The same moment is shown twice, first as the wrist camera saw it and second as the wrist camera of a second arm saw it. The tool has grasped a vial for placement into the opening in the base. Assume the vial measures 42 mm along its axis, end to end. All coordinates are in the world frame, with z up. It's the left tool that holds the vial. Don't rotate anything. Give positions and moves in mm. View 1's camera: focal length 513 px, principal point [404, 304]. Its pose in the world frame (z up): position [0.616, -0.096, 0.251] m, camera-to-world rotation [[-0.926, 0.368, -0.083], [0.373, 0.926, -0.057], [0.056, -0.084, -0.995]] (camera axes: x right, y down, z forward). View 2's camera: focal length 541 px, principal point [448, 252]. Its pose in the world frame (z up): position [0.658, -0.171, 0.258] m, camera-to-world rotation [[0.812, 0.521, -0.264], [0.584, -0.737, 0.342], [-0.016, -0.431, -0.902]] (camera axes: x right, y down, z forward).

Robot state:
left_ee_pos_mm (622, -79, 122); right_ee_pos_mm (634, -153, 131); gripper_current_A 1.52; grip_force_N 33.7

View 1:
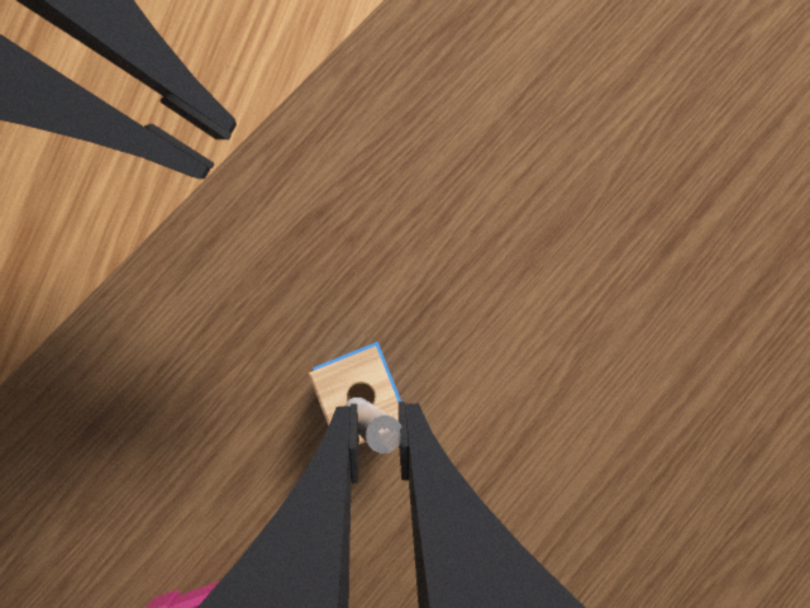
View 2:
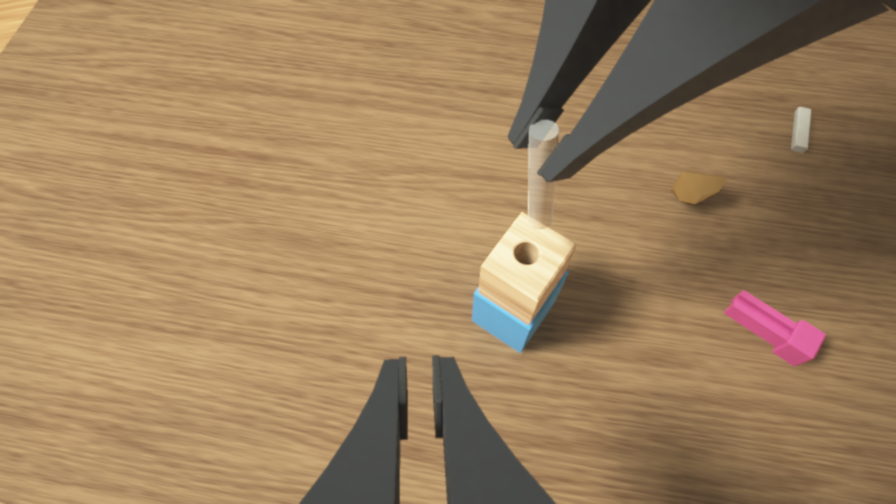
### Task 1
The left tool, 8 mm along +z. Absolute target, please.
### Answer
(622, -79, 130)
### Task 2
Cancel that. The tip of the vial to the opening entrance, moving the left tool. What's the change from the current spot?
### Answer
(-1, -1, -25)
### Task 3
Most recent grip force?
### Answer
33.7 N
